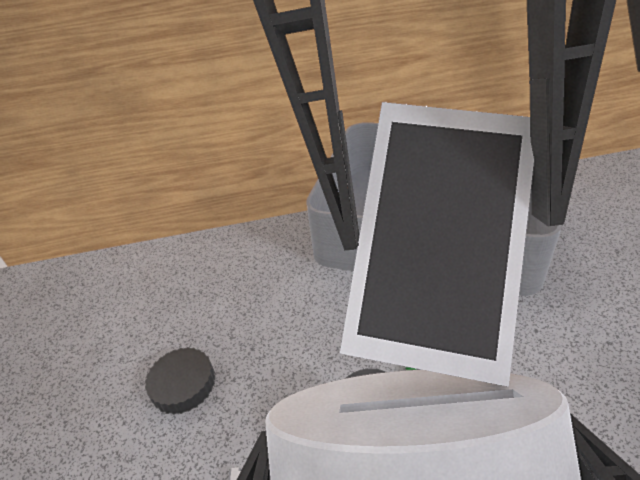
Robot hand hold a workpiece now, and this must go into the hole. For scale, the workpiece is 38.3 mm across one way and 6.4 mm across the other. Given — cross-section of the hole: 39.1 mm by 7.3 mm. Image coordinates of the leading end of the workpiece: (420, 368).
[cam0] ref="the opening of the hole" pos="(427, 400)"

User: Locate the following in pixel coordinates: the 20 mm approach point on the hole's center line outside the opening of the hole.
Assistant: (415, 309)
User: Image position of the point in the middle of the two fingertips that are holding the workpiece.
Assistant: (447, 231)
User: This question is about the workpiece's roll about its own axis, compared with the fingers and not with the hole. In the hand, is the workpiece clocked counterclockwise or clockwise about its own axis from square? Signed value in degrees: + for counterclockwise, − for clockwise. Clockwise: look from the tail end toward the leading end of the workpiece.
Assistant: 0.6
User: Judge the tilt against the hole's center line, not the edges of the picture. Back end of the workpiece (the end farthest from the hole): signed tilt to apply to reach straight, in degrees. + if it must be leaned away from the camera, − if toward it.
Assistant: -5.4°
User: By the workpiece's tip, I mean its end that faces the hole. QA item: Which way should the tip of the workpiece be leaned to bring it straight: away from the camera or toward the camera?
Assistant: The tip should be leaned 5.4° away from the camera.
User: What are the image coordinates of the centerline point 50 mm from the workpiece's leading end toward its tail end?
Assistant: (448, 167)
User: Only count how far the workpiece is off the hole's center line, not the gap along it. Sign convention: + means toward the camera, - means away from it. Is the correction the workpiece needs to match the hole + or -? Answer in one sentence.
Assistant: The correction is +.
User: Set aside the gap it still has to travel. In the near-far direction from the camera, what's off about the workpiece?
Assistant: It's too far from the camera.
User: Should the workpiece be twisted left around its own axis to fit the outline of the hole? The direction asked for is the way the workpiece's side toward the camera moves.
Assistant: No
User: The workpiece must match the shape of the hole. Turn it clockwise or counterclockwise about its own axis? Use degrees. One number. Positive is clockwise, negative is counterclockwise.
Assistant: -3.5
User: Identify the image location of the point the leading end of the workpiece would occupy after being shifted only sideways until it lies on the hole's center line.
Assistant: (424, 373)
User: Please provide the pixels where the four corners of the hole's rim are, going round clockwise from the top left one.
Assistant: (340, 404), (512, 389), (524, 396), (339, 413)
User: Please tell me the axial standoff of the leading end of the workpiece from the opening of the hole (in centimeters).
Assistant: 0.6 cm
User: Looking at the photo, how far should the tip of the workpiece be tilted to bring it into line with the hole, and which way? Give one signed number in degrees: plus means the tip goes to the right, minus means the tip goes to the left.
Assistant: 15.5°
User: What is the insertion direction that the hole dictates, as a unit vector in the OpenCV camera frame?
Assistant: [0.11, 0.99, -0.12]
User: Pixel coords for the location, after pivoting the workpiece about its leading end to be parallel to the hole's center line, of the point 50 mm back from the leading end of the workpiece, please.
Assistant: (394, 163)
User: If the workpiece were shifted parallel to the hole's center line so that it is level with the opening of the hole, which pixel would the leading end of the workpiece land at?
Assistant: (423, 393)
